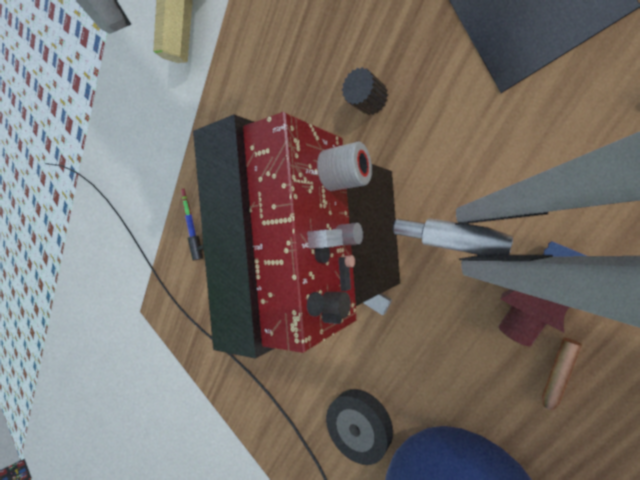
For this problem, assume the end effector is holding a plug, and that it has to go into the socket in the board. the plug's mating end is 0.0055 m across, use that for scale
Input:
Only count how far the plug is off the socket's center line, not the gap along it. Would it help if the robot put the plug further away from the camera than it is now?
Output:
No
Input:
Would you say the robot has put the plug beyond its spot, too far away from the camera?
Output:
Yes
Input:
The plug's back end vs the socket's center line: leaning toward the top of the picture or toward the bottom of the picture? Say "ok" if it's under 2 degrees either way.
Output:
Down
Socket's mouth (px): (363, 163)
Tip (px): (394, 226)
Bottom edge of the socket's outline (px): (364, 173)
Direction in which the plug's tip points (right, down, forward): [-0.83, -0.19, 0.53]
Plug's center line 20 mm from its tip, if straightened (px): (456, 220)
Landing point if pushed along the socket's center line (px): (391, 226)
